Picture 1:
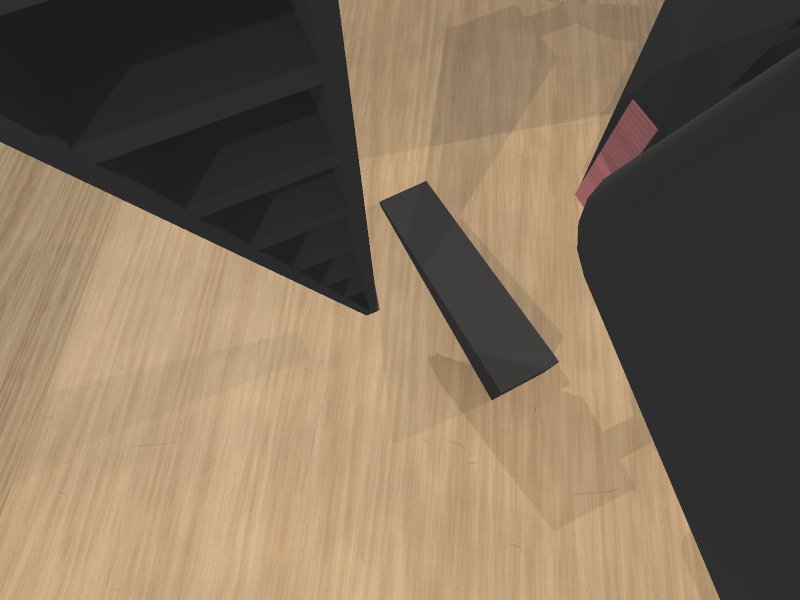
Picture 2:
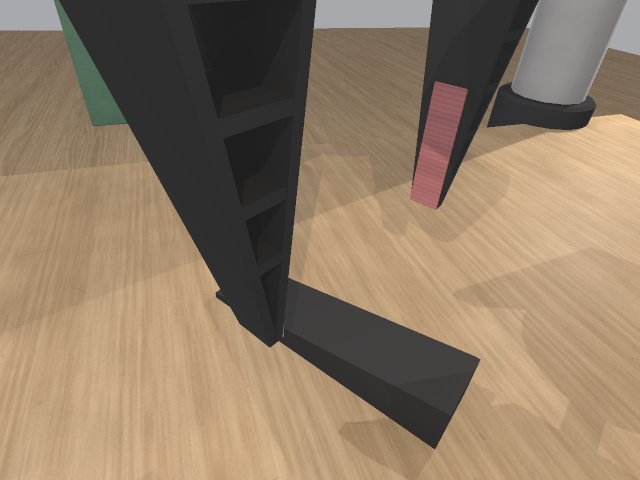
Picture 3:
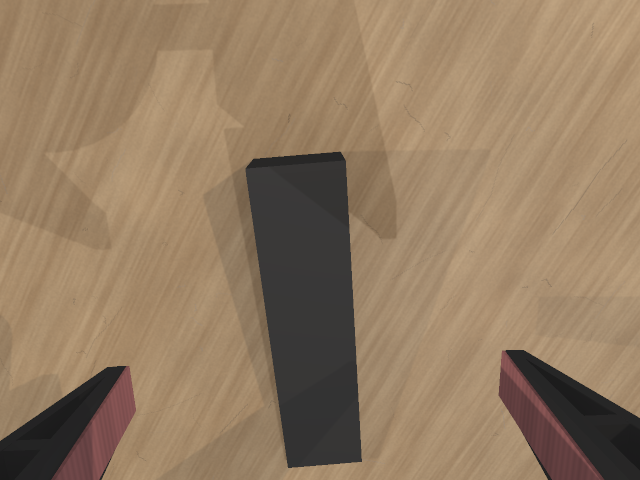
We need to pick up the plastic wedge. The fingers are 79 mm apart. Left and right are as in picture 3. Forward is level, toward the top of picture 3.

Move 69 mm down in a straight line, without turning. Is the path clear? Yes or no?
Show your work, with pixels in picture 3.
Path of the gripper's tip: [317, 380] to [313, 272]
Height above the table: 52 mm to -17 mm
After 53 mm, a finger hits the table at [440, 300].
Answer: No
